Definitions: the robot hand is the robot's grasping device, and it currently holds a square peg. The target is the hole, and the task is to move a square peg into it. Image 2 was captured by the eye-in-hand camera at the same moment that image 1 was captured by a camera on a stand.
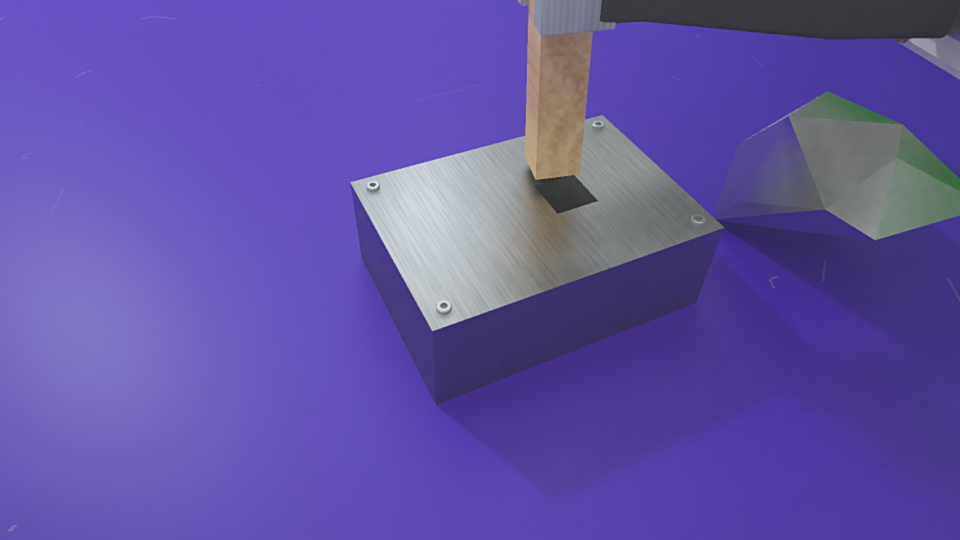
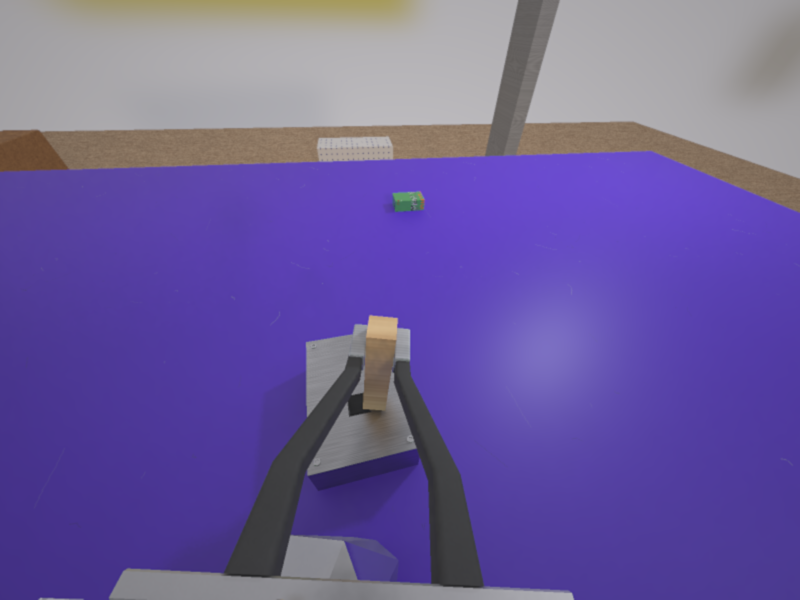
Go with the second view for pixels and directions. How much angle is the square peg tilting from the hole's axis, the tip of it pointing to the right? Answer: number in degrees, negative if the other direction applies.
-5
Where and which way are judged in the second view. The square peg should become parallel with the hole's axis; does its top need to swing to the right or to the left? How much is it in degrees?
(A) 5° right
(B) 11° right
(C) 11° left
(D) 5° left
D
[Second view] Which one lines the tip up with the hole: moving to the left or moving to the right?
left
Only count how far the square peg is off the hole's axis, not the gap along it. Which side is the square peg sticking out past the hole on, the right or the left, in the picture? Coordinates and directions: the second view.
right
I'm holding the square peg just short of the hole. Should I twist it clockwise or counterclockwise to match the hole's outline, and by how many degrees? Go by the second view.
Counterclockwise, 15 degrees.
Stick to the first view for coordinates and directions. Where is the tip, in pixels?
[551, 164]
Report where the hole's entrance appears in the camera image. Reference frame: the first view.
[565, 193]
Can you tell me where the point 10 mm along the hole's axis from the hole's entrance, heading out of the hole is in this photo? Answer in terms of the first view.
[569, 167]
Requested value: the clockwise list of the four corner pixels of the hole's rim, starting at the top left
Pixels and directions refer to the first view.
[534, 186], [573, 174], [598, 201], [557, 213]
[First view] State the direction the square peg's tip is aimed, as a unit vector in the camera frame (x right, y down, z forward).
[0.02, 0.75, 0.66]
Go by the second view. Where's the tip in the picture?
[375, 399]
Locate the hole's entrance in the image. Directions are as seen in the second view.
[358, 403]
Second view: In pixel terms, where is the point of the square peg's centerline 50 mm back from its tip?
[379, 352]
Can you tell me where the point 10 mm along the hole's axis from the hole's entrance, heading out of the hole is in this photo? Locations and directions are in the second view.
[357, 396]
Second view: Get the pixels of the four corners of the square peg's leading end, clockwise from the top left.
[365, 388], [386, 390], [385, 410], [362, 408]
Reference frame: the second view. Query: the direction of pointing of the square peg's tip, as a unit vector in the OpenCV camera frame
[-0.11, 0.73, 0.67]
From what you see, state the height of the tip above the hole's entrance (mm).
3 mm
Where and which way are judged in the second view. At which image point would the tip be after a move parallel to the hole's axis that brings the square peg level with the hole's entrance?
[375, 401]
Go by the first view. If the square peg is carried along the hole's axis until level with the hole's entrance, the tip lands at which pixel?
[550, 173]
